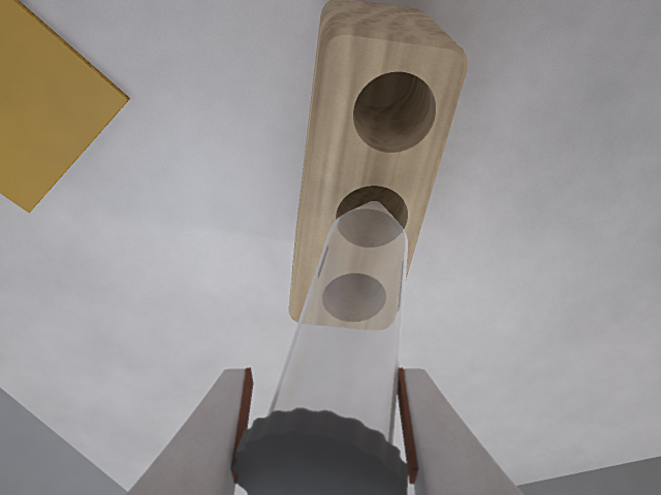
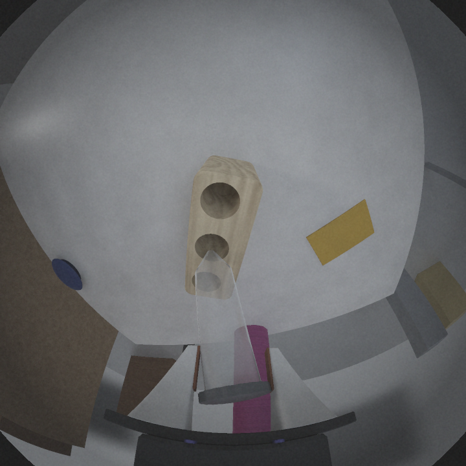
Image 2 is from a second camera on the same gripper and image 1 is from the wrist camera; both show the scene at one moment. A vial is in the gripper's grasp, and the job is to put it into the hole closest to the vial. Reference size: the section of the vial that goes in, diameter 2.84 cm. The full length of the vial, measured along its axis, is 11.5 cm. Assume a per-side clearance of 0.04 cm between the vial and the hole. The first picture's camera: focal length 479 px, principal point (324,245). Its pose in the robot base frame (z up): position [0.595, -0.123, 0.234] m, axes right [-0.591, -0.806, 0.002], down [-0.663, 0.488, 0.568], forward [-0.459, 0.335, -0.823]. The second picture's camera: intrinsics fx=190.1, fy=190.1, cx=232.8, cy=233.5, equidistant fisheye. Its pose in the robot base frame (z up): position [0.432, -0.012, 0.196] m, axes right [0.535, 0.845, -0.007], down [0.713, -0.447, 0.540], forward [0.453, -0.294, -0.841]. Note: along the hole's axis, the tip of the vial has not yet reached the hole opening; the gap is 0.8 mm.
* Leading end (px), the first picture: (374,208)
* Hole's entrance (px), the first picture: (371,217)
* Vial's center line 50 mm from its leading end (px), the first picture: (358,287)
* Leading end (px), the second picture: (210,253)
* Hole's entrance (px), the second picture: (211,248)
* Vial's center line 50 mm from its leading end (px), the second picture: (217,300)
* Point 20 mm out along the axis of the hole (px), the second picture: (209,264)
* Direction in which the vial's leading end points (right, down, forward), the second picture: [-0.18, -0.55, 0.81]
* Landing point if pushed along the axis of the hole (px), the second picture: (210,252)
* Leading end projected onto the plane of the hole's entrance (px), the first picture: (374,207)
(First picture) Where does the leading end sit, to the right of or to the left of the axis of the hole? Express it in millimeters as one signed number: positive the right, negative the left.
2
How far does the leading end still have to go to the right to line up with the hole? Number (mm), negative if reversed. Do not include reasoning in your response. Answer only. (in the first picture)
-2
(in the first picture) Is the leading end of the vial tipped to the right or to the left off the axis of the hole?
Right
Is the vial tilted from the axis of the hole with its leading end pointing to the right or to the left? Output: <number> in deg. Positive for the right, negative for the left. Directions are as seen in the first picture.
10
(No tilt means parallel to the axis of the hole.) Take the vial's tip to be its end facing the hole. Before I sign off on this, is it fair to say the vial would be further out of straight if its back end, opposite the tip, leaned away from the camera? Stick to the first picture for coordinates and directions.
No
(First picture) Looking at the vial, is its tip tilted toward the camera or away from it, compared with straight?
away
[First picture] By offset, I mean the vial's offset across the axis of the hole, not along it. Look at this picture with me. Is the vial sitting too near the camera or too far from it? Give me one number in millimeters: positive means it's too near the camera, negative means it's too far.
+4 mm
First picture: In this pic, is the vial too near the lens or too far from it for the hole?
Too near
